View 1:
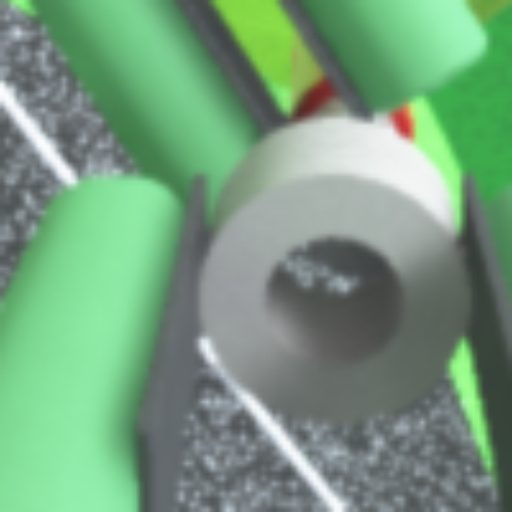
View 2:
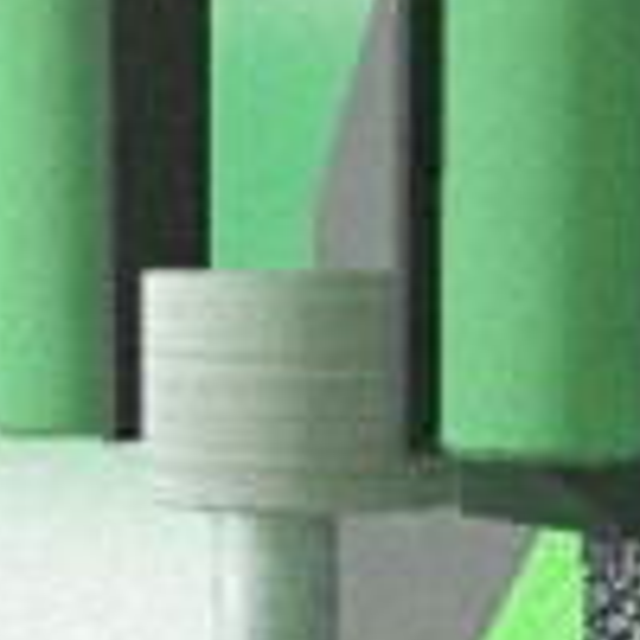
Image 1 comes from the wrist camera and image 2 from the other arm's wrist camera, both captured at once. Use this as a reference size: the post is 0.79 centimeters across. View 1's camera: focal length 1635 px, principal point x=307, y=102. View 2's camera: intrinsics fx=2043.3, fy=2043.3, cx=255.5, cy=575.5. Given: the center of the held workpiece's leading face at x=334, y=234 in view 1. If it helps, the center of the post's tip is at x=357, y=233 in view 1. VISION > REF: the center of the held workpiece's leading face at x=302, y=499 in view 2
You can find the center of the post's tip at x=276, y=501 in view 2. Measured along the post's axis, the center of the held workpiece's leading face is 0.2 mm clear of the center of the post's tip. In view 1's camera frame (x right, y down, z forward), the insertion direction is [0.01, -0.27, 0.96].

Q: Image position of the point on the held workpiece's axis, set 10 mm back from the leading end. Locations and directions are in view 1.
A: x=334, y=283

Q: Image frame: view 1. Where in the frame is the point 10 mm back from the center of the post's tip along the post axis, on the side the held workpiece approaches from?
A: x=361, y=281

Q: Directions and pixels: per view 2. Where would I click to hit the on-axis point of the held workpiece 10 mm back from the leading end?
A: x=303, y=333

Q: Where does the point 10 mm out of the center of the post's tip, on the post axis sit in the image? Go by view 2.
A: x=276, y=336

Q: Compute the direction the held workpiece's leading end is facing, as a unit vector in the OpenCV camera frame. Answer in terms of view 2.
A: [-0.01, 0.99, 0.13]

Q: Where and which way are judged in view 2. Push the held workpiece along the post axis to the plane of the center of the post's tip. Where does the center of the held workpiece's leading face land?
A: x=301, y=503

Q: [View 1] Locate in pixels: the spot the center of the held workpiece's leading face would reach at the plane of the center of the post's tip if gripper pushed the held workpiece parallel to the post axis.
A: x=334, y=233

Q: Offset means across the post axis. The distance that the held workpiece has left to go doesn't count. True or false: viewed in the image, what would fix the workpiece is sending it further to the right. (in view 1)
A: True
